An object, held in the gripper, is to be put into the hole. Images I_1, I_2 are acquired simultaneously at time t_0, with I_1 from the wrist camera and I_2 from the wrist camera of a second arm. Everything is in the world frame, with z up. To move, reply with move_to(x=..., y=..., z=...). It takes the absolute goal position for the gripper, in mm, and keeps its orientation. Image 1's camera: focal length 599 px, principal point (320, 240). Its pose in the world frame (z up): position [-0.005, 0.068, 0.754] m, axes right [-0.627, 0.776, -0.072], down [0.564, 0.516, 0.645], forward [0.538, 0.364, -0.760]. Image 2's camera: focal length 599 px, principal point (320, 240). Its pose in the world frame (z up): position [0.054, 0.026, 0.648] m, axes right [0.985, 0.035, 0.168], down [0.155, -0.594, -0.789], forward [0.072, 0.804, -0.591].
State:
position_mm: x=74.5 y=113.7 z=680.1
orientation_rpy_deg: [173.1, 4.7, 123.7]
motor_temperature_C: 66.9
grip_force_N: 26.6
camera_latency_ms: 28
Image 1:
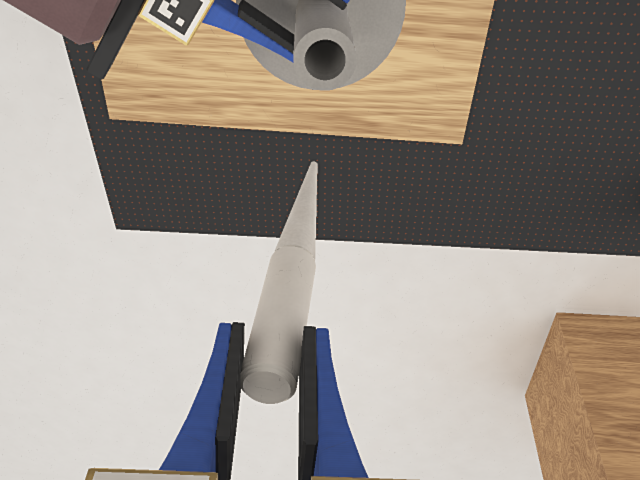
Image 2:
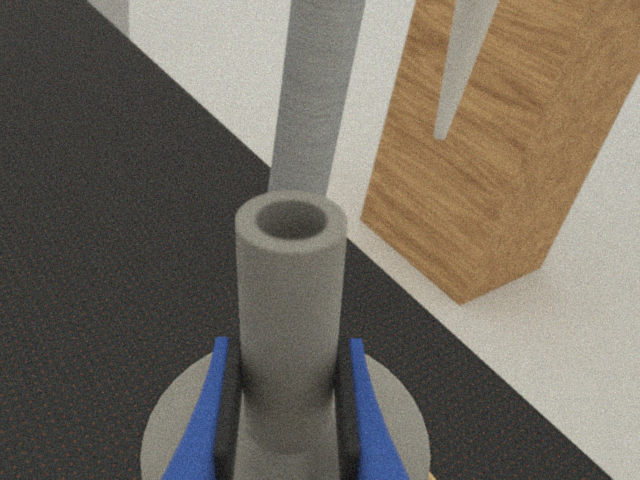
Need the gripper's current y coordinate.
113.7
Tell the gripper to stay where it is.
move_to(x=74.5, y=113.7, z=680.1)
